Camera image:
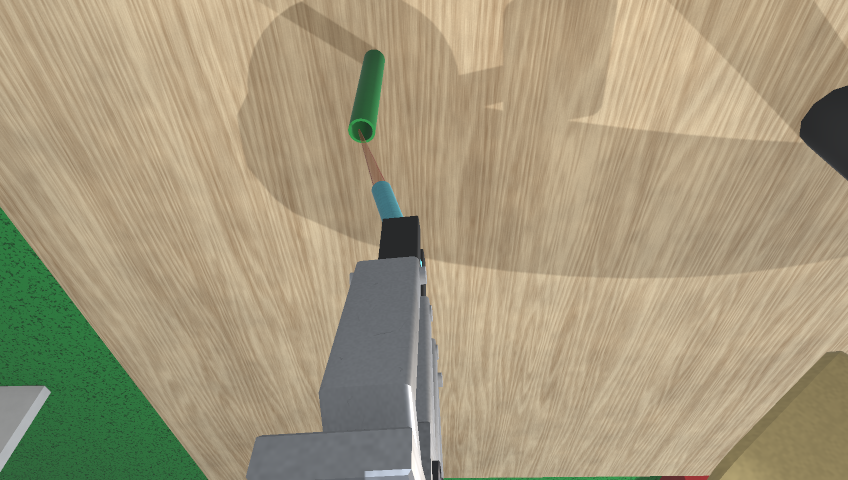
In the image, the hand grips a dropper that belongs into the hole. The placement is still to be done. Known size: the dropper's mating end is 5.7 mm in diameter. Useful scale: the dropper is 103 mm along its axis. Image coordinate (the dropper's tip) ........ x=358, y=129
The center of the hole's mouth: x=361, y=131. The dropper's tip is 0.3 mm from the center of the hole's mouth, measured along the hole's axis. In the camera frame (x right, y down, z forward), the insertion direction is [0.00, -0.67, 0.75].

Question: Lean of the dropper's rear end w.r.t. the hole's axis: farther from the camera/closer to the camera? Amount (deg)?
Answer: Closer, 6°
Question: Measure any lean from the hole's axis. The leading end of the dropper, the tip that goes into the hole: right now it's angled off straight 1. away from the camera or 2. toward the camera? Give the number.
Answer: 1
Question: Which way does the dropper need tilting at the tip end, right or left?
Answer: Right
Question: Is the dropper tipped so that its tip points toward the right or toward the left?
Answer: Its tip points toward the left.
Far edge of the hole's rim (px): x=360, y=140
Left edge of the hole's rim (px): x=350, y=128
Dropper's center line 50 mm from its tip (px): x=379, y=183
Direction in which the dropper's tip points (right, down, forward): [-0.26, -0.62, 0.74]
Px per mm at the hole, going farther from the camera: 1.8
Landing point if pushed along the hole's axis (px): x=358, y=129
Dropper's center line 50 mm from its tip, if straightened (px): x=347, y=189
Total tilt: 15°
